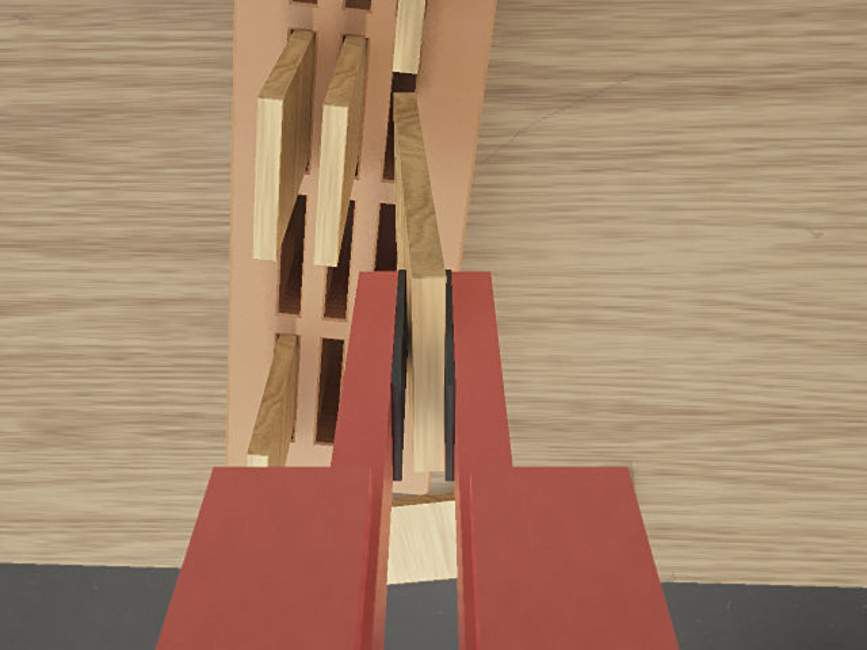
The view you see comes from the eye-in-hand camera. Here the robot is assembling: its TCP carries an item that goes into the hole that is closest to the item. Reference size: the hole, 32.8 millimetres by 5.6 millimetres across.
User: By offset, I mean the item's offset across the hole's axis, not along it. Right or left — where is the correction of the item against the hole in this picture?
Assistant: Left

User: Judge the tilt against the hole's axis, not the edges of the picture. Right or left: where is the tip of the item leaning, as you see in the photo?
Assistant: left

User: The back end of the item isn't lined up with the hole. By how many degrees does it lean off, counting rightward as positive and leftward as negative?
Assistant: +4°

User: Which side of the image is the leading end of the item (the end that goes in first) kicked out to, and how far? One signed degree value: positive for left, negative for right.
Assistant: 4°

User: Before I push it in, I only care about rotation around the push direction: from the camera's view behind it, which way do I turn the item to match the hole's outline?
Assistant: Clockwise

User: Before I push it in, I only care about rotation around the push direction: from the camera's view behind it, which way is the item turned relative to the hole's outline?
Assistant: Counterclockwise

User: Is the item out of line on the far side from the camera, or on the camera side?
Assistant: On the far side from the camera, 4.0 mm.

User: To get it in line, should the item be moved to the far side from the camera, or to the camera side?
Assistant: To the camera side, 4.0 mm.

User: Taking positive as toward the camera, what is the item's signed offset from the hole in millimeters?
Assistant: -4.0 mm
